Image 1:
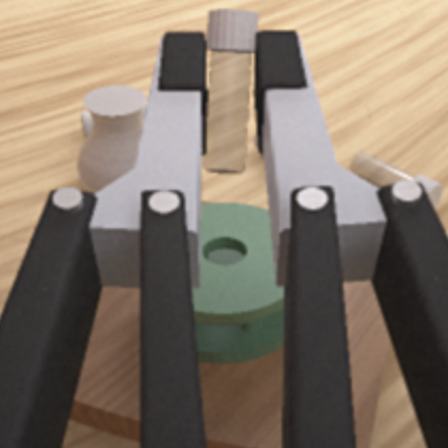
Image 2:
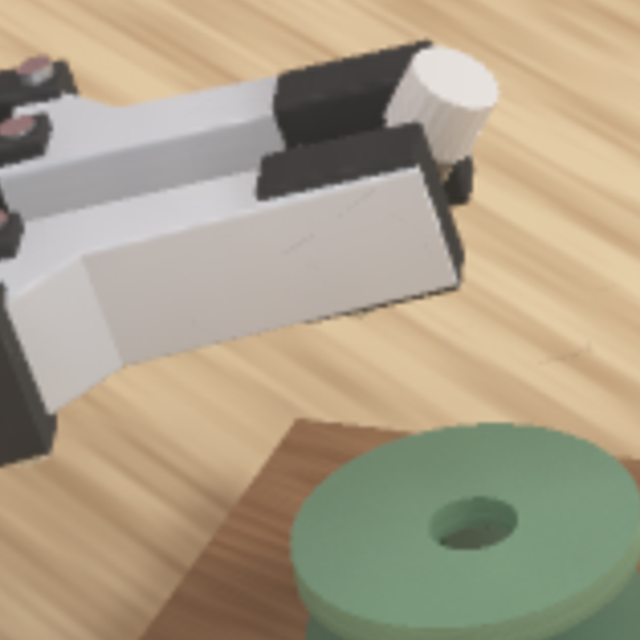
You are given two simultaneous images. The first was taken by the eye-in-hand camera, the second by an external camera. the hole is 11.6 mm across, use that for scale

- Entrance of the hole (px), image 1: (224, 250)
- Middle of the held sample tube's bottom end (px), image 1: (224, 171)
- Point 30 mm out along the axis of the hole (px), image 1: (224, 159)
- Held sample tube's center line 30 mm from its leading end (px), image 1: (232, 38)
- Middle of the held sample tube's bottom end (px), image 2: (342, 295)
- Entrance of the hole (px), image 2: (472, 523)
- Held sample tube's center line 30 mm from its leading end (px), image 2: (437, 113)
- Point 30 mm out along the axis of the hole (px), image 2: (449, 325)
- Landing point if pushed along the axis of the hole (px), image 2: (373, 529)
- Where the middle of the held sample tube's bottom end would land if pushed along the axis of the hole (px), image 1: (224, 283)
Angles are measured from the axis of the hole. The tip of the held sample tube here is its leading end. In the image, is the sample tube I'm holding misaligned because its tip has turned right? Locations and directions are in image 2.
No
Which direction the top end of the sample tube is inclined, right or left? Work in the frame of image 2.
It is inclined to the right.
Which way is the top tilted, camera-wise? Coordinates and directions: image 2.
Toward the camera.
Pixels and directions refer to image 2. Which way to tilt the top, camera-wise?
Away from the camera.
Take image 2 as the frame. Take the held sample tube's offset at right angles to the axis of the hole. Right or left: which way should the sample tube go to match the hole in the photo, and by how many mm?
Right, 12.5 mm
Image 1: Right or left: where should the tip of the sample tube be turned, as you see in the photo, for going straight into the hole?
right
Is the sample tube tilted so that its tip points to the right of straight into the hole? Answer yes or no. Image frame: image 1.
no
